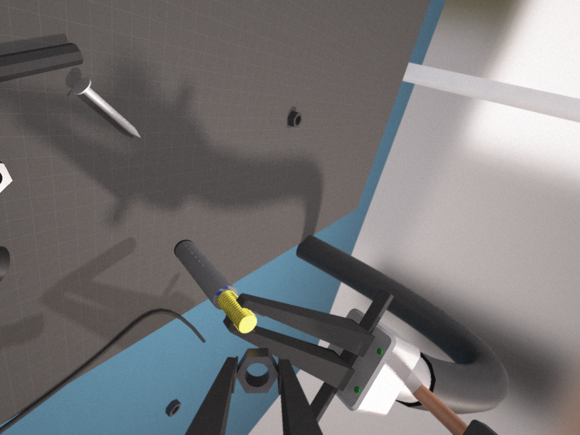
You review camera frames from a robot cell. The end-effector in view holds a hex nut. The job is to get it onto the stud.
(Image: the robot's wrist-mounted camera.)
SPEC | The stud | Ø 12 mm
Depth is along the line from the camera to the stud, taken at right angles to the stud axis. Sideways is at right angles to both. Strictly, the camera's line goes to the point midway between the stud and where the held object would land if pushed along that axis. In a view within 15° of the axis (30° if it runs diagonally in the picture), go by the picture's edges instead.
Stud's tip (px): (248, 324)
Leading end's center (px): (257, 365)
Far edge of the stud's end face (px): (252, 330)
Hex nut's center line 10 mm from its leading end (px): (257, 374)
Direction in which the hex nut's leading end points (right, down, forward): [-0.08, -0.05, 1.00]
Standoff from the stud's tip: 12.5 mm
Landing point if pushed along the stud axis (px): (246, 350)
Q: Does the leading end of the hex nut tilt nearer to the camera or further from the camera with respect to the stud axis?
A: Further
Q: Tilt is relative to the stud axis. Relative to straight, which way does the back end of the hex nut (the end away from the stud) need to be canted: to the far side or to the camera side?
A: Far side
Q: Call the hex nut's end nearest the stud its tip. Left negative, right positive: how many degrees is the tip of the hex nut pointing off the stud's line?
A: 17°
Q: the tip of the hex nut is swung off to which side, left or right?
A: right
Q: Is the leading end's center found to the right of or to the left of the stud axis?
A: Left
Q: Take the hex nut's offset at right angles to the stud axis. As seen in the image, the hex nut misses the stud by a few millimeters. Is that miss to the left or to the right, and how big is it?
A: To the left, 9.3 mm
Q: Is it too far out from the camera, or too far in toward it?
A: Too far out from the camera, 15.7 mm.
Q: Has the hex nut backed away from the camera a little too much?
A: Yes
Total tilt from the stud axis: 35°
